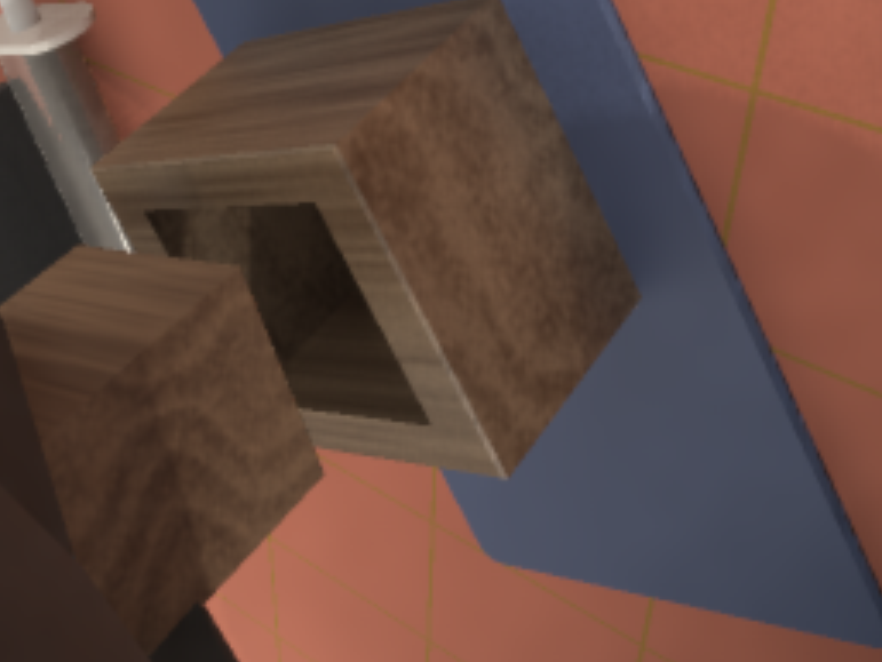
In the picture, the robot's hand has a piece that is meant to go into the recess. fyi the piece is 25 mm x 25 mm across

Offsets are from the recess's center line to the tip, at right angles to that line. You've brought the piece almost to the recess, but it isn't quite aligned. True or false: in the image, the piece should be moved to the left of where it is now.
False
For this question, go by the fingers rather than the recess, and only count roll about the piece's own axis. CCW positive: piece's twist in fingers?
-18°
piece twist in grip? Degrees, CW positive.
+18°
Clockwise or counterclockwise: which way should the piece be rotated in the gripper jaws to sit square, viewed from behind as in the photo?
Counterclockwise
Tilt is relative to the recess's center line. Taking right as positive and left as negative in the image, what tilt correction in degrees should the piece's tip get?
-2°
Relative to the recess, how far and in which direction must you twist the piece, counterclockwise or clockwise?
Twist it 6° counterclockwise.
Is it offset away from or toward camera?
Away
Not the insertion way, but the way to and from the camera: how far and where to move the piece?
1.6 mm closer to the camera
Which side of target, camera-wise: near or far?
Far.
